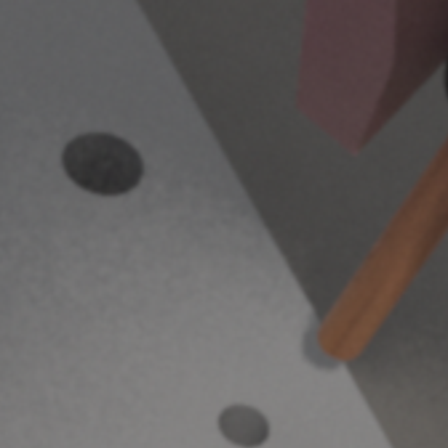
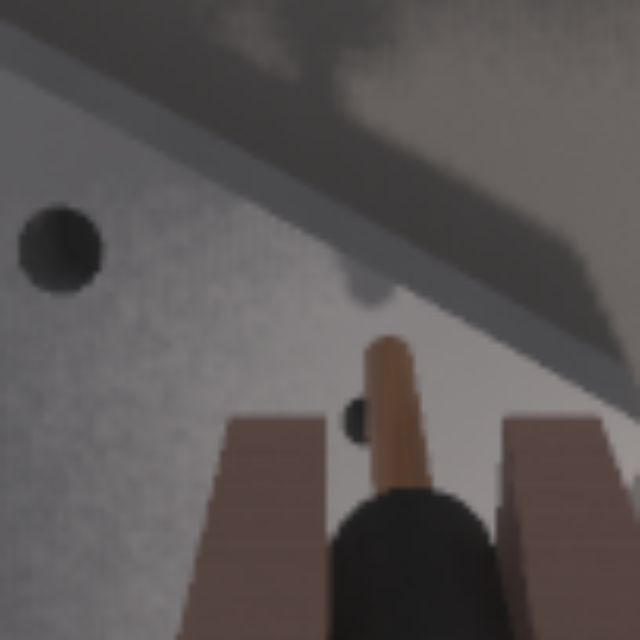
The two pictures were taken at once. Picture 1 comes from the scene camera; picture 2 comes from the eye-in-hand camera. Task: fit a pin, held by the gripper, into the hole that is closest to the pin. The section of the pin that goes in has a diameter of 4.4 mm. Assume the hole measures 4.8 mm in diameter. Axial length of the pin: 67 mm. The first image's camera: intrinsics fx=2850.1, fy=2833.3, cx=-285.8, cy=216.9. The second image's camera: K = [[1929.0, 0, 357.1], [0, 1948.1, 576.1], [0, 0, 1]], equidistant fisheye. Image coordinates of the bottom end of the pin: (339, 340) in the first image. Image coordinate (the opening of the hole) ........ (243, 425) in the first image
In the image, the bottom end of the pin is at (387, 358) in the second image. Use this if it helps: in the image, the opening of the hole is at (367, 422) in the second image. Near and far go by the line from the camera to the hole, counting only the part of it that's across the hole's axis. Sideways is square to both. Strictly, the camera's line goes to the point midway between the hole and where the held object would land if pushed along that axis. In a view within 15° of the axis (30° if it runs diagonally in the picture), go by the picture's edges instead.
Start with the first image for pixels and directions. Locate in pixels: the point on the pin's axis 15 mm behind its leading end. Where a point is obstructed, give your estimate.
(392, 264)
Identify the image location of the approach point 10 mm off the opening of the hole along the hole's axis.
(270, 363)
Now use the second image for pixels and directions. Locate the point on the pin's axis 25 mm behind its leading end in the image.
(399, 461)
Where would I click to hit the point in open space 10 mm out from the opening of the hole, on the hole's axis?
(355, 448)
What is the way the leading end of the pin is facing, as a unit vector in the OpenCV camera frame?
[-0.02, -0.41, 0.91]
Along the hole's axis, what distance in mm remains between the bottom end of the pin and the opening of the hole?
8.7 mm
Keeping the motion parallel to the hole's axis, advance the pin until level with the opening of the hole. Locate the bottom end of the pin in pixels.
(397, 339)
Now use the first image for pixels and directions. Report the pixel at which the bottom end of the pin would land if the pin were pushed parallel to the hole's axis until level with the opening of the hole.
(314, 395)
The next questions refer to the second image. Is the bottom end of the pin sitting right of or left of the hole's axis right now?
Right
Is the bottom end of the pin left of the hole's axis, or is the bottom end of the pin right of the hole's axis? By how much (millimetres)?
2.6 mm right
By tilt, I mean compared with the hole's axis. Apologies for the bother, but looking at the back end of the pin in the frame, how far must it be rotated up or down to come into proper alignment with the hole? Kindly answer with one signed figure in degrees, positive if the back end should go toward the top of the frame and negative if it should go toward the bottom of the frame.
+6.2°
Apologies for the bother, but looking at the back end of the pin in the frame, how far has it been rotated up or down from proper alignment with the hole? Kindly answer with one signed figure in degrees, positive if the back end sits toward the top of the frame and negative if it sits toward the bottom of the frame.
-6.2°
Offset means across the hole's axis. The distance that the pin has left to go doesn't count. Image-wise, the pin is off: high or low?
High
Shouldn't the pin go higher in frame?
No
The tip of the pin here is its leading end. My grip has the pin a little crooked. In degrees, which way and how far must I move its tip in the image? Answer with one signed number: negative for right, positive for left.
-7.4°
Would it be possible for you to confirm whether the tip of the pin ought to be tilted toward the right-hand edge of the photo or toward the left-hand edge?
It ought to be tilted toward the right-hand edge.
